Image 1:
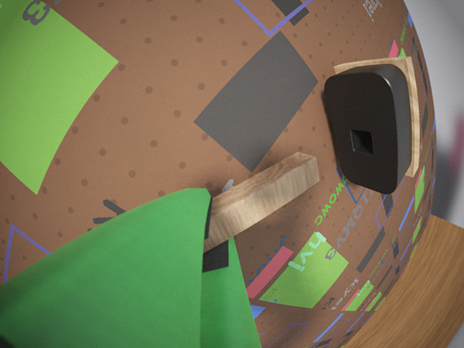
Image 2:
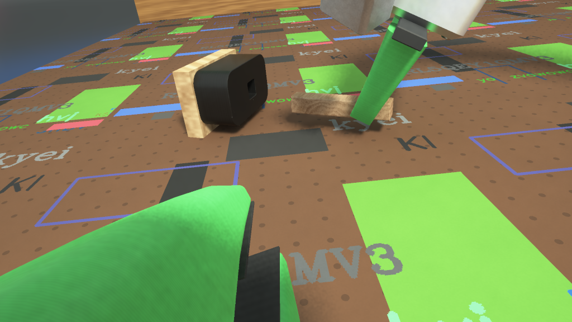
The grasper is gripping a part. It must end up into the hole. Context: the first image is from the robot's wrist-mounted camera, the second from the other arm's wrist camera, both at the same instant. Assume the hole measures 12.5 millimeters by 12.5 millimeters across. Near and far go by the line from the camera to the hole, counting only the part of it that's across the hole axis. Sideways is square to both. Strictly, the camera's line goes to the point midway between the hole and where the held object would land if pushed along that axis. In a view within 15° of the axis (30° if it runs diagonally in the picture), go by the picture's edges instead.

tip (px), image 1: [308, 166]
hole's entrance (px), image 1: [361, 142]
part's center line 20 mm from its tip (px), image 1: [273, 187]
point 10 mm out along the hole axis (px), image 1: [352, 150]
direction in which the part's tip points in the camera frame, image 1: [0.86, -0.44, 0.27]
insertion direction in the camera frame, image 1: [0.83, -0.51, 0.24]
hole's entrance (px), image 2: [252, 89]
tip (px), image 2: [294, 102]
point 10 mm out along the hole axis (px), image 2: [264, 89]
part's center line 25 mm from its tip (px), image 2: [327, 104]
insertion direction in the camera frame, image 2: [-0.94, -0.09, 0.32]
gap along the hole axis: 34 mm
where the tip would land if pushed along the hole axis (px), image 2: [251, 100]
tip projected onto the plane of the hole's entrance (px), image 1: [348, 134]
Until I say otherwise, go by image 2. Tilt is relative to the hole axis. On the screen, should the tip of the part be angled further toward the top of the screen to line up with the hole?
No
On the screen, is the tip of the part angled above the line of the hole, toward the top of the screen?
Yes
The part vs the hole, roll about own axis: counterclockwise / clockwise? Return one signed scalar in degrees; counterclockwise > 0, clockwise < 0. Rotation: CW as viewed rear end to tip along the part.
-1
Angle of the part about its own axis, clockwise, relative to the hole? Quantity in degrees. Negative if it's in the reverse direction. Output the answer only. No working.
1
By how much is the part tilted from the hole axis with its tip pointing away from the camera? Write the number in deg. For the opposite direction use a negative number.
4
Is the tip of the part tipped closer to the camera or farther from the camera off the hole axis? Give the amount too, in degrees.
4° farther
